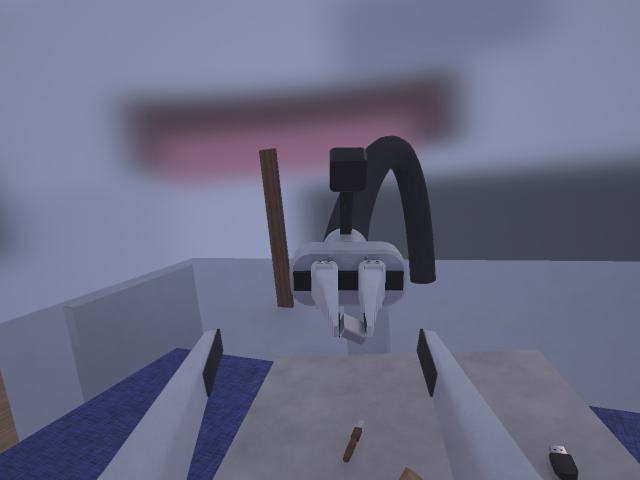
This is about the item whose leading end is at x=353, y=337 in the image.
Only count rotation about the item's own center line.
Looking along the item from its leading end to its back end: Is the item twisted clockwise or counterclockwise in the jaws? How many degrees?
clockwise, 25 degrees
